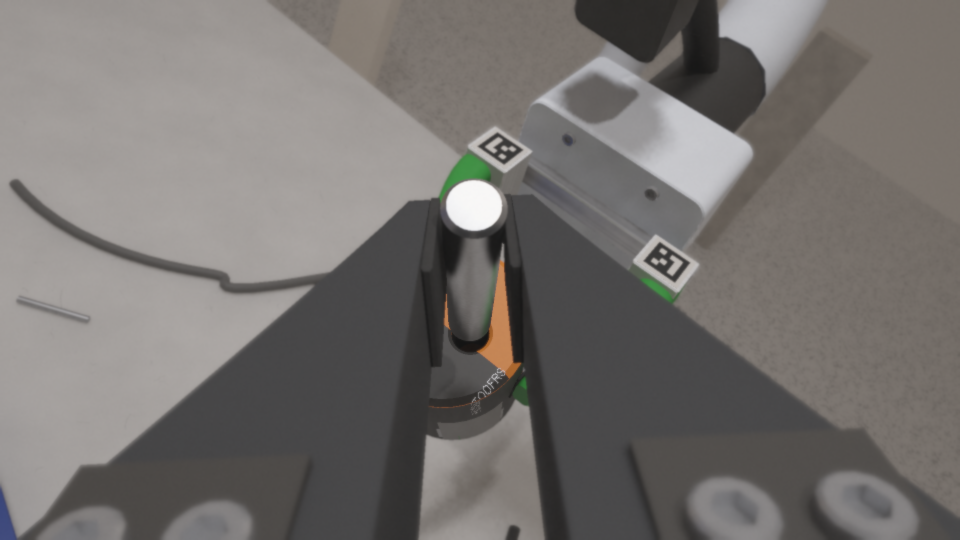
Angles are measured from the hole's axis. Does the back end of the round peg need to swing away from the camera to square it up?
Yes

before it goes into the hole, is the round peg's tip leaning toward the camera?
no

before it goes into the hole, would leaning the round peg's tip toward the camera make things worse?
no

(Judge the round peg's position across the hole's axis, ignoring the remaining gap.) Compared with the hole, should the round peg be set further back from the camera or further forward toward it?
Further back

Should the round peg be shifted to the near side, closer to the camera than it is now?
No

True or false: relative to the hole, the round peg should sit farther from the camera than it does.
True

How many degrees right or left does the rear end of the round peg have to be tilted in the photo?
2° left.

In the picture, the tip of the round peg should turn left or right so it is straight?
right
